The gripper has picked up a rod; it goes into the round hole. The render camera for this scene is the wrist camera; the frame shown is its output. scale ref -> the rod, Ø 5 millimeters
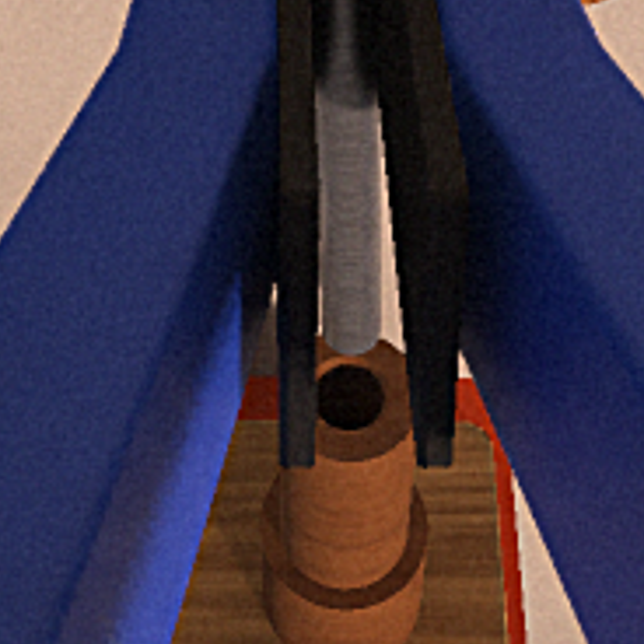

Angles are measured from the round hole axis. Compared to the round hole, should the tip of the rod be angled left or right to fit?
Left.

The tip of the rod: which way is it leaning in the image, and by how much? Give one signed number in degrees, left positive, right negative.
-1.9°

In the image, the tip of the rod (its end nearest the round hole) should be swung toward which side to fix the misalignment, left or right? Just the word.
left
